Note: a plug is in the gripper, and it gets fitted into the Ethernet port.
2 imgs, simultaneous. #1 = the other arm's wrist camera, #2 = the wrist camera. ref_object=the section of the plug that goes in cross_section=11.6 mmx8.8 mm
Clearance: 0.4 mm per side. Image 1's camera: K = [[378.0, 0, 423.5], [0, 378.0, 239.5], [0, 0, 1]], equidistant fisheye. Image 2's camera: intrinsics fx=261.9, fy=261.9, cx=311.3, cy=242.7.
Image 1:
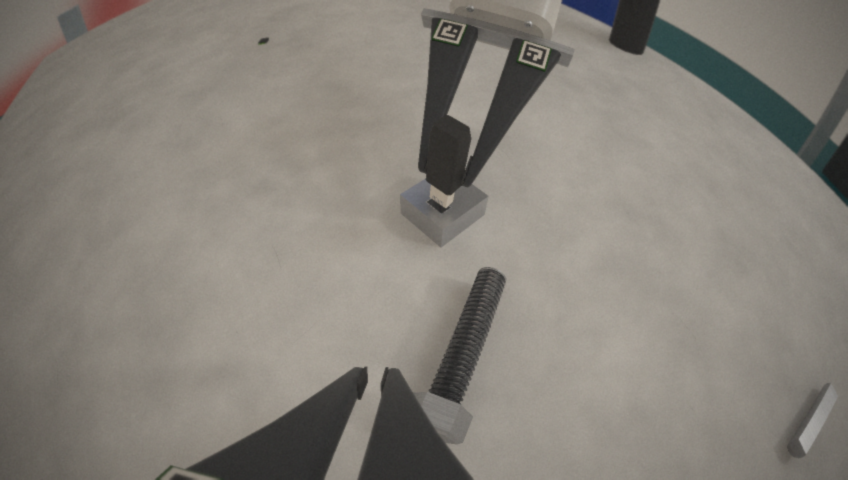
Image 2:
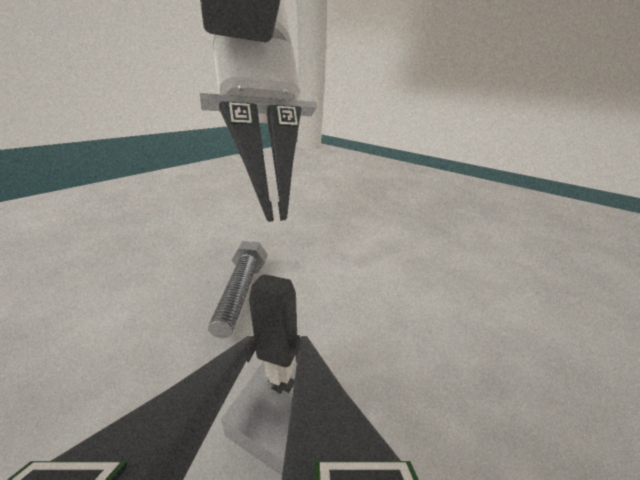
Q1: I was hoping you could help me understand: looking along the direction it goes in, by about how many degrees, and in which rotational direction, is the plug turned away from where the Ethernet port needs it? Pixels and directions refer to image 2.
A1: 7° counterclockwise

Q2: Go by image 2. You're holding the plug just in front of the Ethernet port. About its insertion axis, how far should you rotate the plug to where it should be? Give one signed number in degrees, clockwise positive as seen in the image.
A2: +7°

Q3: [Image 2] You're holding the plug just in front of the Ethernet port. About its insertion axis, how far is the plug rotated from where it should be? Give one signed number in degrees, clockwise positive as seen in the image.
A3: -7°

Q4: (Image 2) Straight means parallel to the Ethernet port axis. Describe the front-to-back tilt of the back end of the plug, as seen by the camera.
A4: Leaning away from the camera

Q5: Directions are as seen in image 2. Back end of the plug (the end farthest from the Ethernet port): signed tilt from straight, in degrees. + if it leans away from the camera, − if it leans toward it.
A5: 6°

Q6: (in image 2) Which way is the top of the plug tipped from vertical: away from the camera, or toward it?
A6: away

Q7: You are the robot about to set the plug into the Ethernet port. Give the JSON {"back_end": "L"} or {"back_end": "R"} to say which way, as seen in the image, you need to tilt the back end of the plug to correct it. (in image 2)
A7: {"back_end": "R"}

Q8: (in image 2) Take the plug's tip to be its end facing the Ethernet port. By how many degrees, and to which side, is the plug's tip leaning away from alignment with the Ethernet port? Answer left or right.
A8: 3 degrees, right

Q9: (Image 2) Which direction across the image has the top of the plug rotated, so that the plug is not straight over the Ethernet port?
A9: Left

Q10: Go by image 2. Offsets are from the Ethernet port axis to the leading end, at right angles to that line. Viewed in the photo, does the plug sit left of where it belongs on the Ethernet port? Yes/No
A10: Yes

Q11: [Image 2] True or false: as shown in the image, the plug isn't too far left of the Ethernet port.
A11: False
